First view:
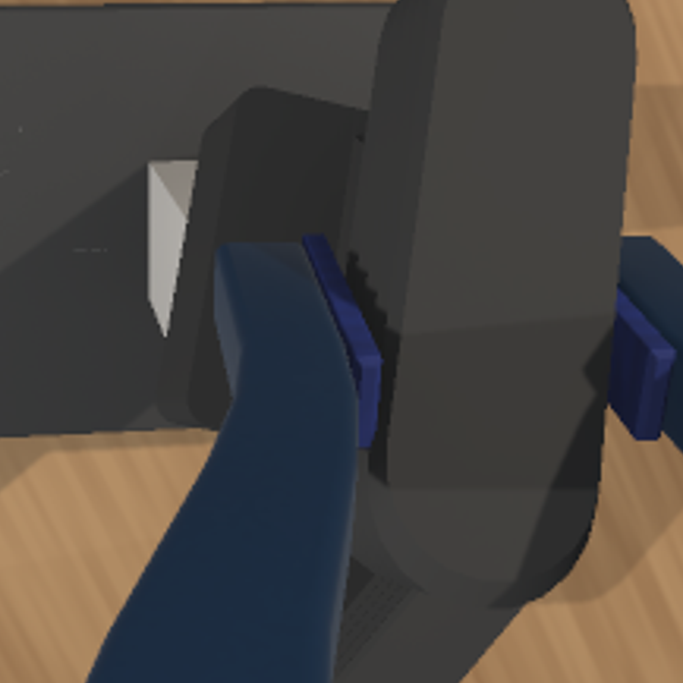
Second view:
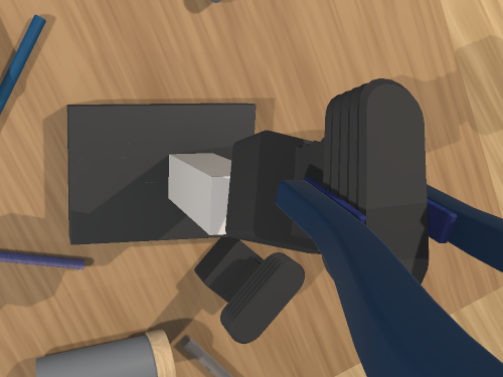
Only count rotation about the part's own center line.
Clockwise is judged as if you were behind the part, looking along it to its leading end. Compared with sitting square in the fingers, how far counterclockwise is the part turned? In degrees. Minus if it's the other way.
-12.0
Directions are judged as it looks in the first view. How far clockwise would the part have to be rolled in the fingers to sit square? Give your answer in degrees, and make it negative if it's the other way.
-12.0
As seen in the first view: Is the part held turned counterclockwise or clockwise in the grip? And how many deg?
Clockwise, 12.0 deg
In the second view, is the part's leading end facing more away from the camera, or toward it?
Away
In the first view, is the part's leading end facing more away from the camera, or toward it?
Away
